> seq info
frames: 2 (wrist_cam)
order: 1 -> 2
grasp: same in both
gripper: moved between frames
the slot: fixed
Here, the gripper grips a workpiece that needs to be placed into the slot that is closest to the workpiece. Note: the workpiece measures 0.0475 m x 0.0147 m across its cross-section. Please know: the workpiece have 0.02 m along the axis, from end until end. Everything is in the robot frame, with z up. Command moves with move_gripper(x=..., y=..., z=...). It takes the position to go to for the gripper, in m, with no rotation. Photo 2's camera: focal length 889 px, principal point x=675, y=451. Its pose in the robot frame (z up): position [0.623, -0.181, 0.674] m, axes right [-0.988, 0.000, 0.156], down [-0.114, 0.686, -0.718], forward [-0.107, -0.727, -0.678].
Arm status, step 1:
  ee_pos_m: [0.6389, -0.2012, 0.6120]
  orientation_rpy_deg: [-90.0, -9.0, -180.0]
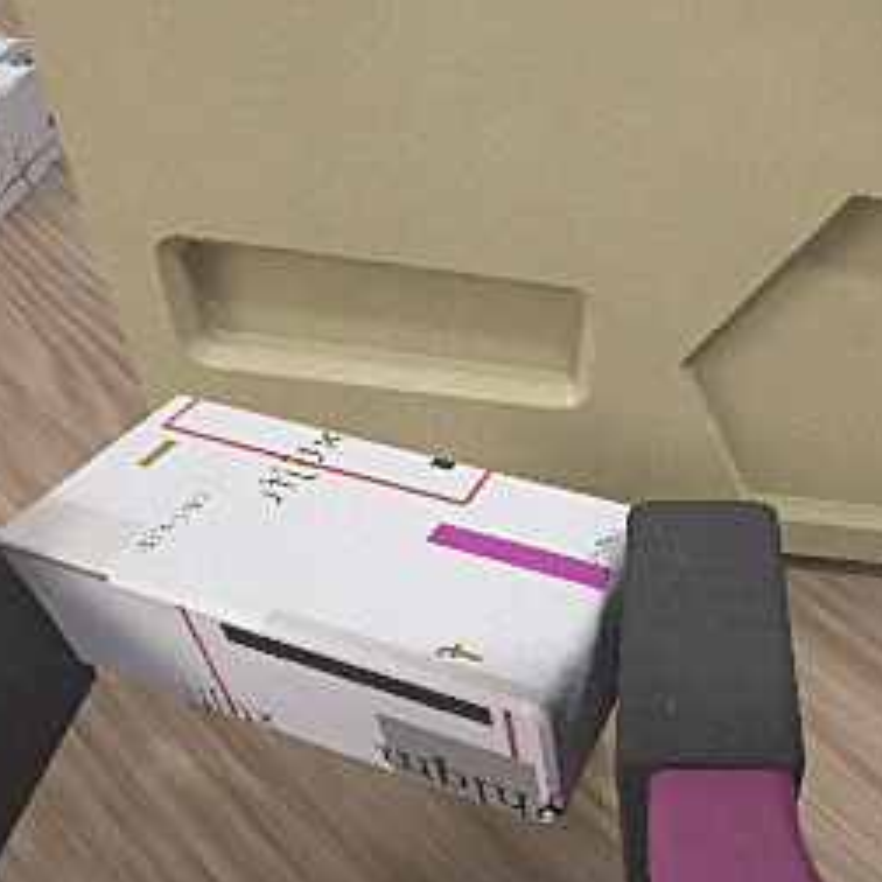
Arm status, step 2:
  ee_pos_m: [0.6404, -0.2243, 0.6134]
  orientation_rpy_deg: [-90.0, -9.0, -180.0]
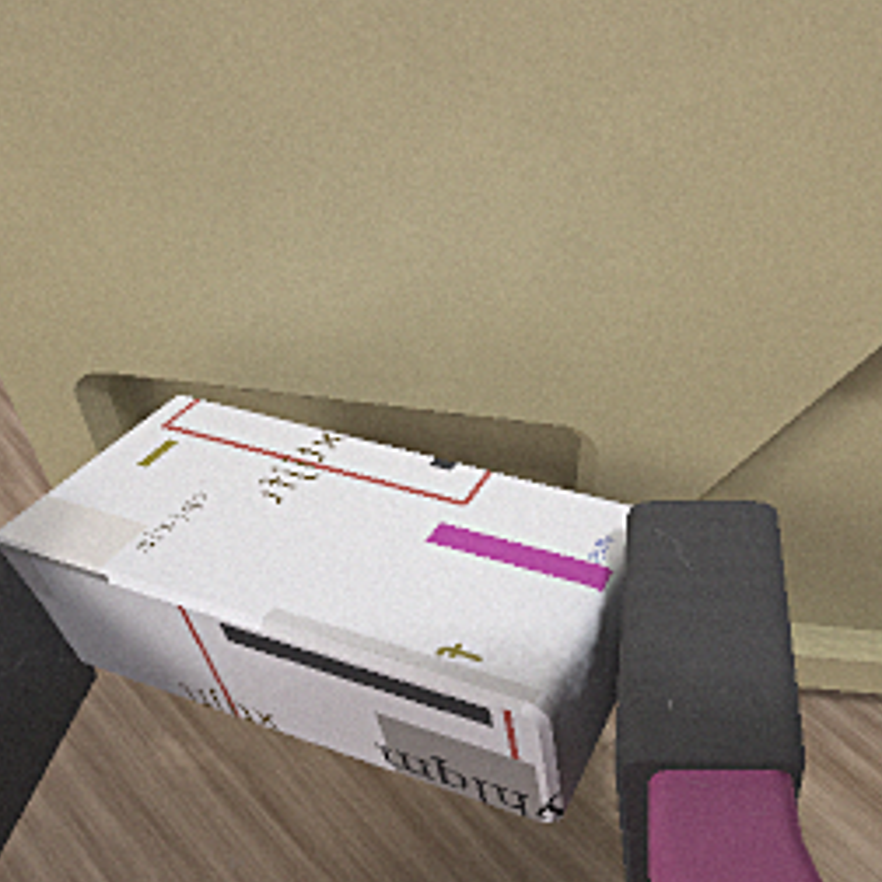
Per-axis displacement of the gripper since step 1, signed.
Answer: [0.0015, -0.0231, 0.0014]
